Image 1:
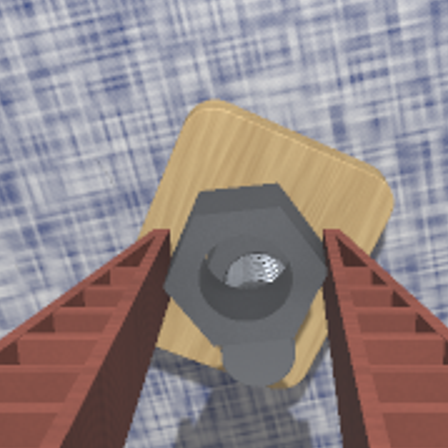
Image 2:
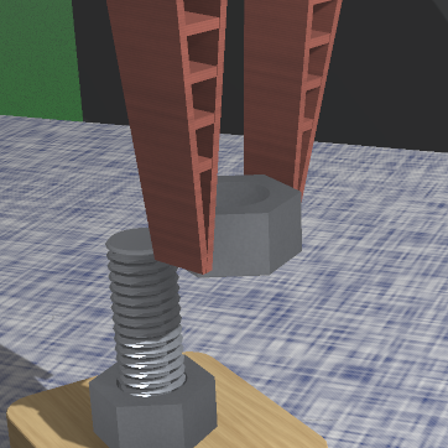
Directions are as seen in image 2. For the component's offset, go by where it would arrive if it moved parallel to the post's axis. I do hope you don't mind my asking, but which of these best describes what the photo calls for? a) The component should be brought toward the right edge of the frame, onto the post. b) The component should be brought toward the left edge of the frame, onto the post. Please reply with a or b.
b
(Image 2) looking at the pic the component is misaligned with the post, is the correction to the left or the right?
to the left
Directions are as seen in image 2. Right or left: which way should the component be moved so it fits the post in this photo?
left
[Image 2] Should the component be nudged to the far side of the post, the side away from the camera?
Yes
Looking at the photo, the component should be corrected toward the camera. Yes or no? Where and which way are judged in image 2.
No
